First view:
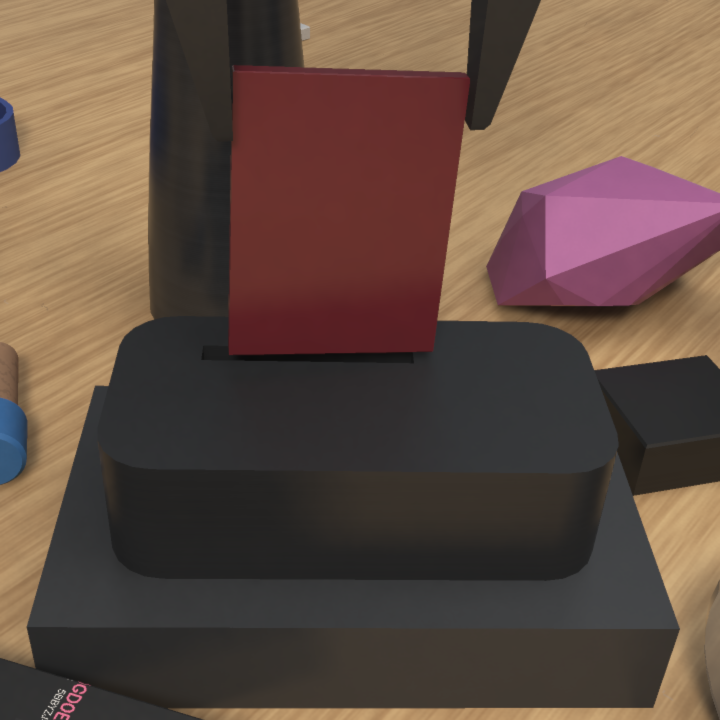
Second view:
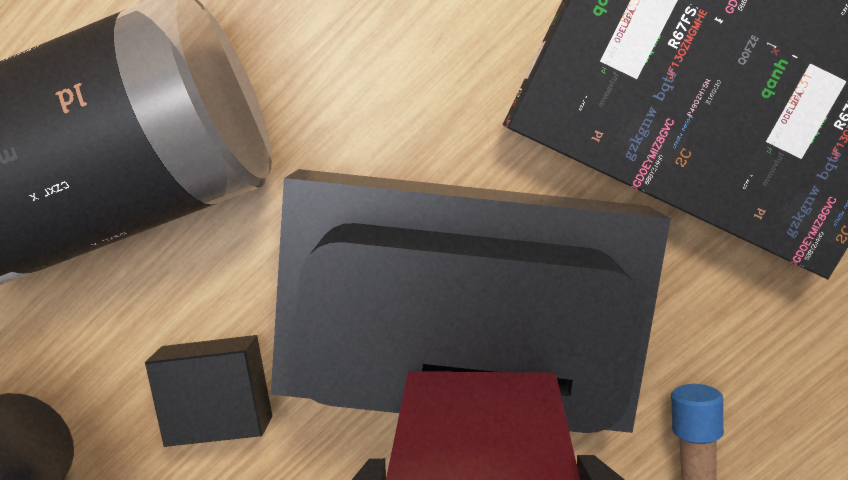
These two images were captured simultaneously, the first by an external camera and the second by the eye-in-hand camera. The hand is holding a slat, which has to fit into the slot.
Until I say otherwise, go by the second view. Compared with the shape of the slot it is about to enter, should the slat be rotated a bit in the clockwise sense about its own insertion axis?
Yes
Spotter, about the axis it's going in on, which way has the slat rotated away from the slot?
Counterclockwise
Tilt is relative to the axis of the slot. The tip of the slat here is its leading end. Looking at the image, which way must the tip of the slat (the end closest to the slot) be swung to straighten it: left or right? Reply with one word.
left
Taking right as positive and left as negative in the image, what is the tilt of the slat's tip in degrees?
3°
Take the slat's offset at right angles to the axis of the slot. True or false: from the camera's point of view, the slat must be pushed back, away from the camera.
True
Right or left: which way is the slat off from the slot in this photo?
It's off to the left.
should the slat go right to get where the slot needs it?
yes
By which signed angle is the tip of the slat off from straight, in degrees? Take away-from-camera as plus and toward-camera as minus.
-3°
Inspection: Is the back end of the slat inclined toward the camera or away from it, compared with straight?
The back end is inclined 3° away from the camera.
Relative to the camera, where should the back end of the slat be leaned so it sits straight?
Toward the camera
